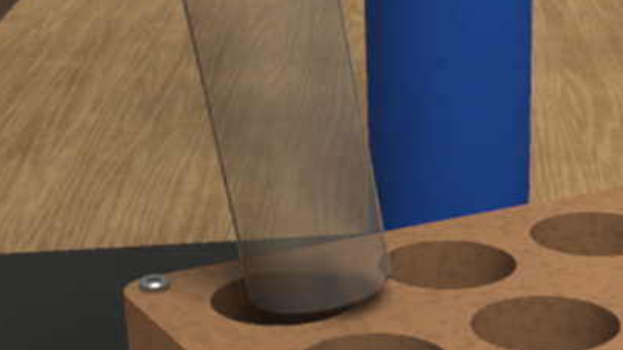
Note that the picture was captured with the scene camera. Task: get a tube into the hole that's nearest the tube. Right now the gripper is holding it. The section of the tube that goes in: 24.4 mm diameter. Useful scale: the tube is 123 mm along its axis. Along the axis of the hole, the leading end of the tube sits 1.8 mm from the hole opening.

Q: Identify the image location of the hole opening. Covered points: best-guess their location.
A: [284, 297]

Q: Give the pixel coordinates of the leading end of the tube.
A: [321, 288]

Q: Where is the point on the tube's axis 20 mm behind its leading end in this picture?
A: [298, 177]

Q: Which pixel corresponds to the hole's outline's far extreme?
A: [283, 271]

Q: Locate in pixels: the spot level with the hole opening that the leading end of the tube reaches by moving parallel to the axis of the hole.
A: [321, 298]

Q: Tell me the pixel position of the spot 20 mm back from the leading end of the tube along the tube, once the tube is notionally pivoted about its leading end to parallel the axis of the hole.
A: [316, 175]

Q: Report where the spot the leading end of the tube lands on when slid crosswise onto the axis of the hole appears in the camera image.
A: [283, 288]

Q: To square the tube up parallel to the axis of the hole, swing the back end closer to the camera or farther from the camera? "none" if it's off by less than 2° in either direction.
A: none

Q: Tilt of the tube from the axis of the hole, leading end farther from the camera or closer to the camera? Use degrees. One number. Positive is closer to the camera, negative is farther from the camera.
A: 0

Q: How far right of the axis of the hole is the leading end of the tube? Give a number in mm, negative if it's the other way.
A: 6

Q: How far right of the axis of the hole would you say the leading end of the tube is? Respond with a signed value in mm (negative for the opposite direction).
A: 6

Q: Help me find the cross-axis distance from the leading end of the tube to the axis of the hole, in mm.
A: 6
